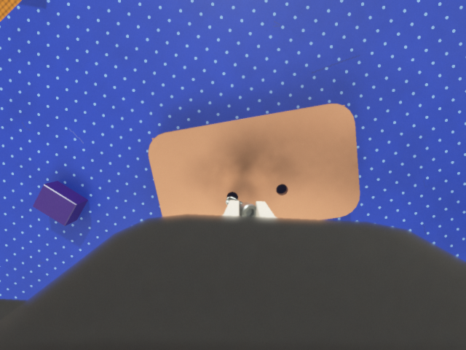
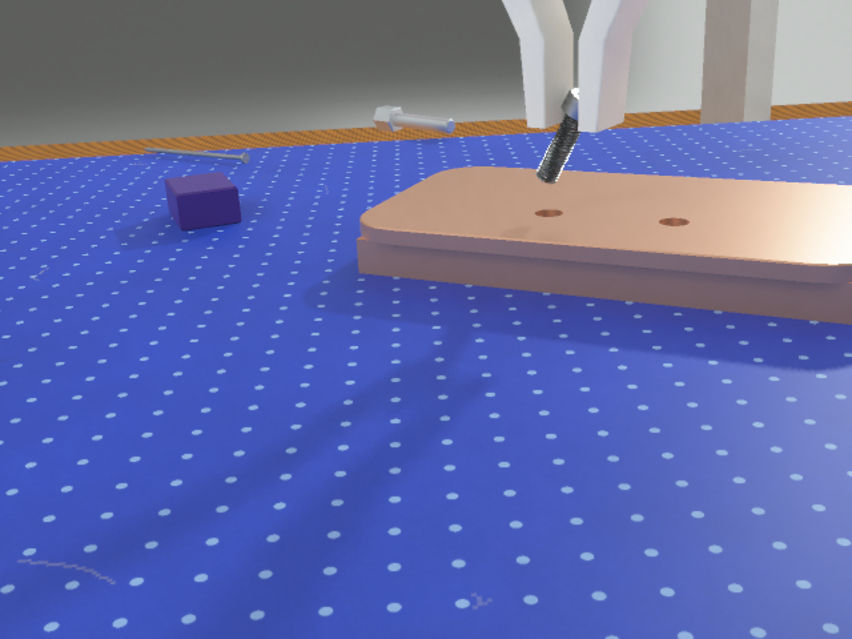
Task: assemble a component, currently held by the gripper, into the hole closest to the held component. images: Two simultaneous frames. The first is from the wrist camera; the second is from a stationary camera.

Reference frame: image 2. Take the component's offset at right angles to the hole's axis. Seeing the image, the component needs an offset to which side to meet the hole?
The right

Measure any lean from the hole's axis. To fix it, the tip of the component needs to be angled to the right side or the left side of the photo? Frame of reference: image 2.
It needs to be angled to the right side.

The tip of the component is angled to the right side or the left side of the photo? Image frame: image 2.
It is angled to the left side.

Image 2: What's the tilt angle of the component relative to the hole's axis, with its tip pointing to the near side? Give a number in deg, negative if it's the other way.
-13.5

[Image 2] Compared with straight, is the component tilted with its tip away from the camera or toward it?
It's tilted with its tip away from the camera.

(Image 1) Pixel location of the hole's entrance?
(232, 197)

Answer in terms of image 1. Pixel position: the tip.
(229, 201)

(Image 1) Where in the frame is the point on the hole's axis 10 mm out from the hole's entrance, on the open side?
(231, 201)

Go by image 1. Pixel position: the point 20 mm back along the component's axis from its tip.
(245, 210)

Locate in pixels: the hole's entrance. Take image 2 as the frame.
(549, 213)

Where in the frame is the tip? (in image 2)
(545, 178)

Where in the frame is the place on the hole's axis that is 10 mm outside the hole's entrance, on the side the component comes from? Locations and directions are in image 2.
(548, 176)

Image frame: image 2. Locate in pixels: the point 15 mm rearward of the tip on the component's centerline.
(569, 130)

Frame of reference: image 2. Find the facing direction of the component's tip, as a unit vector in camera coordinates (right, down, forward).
[-0.35, 0.75, 0.56]

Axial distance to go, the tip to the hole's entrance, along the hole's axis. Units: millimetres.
9.2 mm

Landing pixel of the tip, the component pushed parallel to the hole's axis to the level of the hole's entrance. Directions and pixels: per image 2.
(545, 212)

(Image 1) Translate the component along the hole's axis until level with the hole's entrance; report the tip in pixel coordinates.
(230, 196)
